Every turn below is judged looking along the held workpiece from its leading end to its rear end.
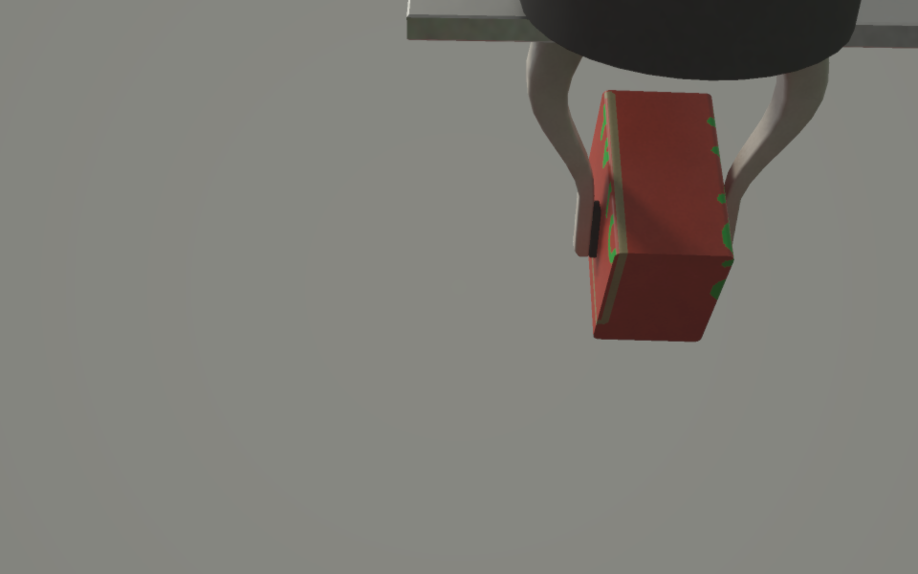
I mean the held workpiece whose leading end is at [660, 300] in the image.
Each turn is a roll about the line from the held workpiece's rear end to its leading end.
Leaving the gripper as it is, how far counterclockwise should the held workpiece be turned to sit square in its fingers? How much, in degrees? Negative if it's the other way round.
2

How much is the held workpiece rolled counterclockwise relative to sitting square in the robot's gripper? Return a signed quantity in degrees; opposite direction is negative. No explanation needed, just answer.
-2

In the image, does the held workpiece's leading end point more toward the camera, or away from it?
Toward
